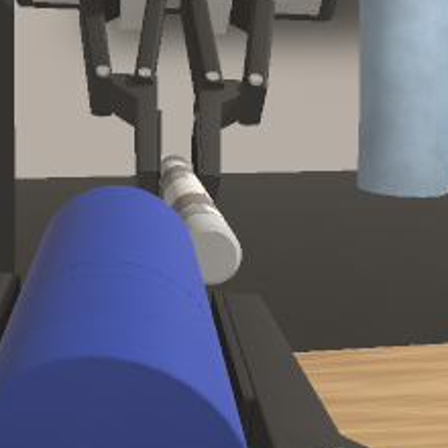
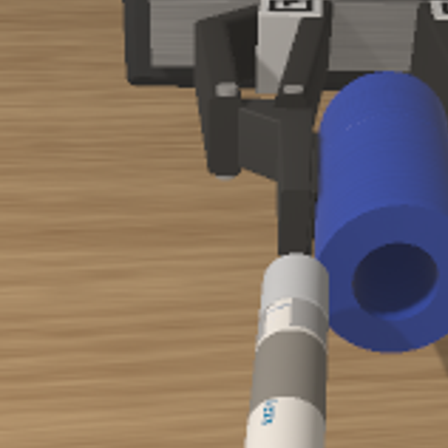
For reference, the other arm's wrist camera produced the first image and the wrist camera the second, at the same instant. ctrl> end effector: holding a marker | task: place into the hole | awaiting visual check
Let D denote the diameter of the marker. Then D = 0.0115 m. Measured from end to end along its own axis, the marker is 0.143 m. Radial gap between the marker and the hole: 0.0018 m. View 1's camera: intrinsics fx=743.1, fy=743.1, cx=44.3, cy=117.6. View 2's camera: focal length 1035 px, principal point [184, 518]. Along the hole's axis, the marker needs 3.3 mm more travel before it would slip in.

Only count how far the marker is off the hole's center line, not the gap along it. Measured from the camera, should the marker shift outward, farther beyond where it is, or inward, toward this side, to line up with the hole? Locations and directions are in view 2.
Outward
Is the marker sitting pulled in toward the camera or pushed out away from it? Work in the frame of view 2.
Pulled in toward the camera, 3 mm.
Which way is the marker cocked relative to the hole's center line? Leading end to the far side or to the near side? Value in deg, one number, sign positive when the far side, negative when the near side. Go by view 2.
-4.7
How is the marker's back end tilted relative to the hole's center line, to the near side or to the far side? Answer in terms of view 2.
Far side
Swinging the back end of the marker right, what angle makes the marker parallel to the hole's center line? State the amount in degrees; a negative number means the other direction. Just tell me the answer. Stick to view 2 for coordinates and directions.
+0.7
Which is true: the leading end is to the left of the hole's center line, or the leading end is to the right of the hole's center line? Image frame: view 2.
Left
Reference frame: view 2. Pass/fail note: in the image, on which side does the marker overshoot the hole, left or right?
Left
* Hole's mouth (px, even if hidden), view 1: [116, 261]
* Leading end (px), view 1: [210, 255]
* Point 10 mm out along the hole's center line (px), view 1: [117, 244]
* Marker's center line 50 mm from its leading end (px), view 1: [189, 208]
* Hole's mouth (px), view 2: [395, 282]
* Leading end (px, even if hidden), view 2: [296, 279]
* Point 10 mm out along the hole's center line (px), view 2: [398, 311]
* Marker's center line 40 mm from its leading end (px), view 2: [286, 429]
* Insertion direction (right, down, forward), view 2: [0.11, -0.65, 0.75]
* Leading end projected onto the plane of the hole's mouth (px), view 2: [296, 270]
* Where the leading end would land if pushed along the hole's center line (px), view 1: [212, 261]
